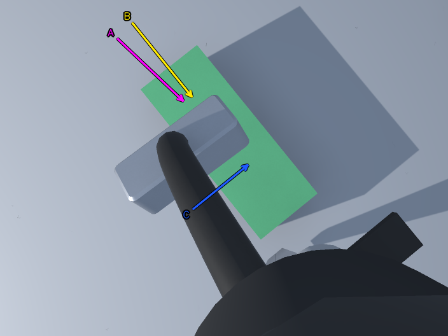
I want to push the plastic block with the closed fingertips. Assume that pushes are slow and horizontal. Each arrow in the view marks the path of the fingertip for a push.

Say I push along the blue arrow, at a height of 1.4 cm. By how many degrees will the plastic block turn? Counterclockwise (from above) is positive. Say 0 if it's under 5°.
23
